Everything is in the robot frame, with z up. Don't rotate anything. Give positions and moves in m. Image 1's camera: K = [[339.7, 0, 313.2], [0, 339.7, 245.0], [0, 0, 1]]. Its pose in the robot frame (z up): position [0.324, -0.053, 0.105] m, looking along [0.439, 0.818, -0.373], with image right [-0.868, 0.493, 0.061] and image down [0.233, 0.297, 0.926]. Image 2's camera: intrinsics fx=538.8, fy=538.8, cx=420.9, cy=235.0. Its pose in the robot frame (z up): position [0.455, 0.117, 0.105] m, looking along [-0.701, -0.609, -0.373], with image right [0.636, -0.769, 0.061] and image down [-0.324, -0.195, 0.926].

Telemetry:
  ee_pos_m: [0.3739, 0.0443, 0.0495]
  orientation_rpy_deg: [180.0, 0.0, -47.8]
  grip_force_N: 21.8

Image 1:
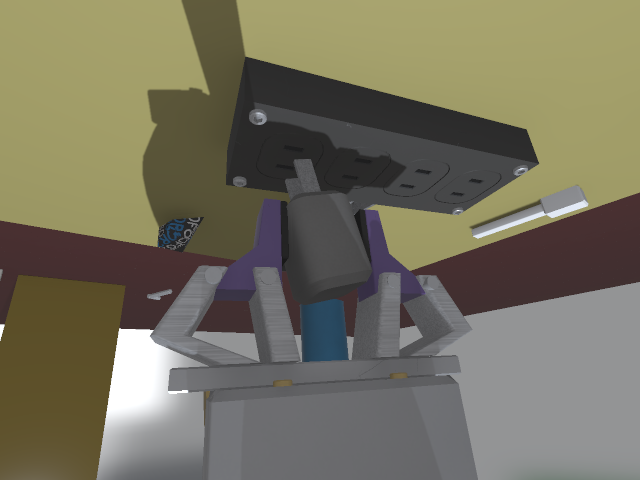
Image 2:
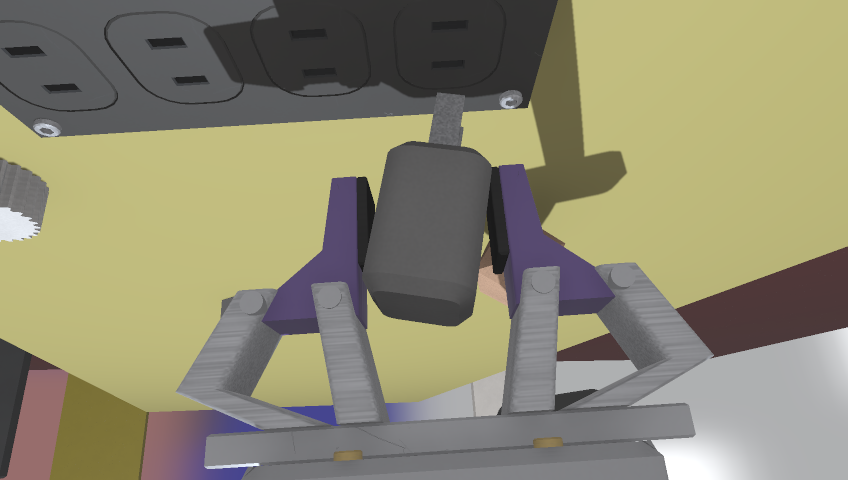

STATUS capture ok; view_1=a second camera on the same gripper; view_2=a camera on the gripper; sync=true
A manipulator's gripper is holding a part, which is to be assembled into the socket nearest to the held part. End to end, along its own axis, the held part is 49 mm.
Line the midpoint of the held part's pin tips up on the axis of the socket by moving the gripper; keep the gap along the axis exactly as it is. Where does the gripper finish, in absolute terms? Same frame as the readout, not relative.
[0.3808, 0.0501, 0.0495]
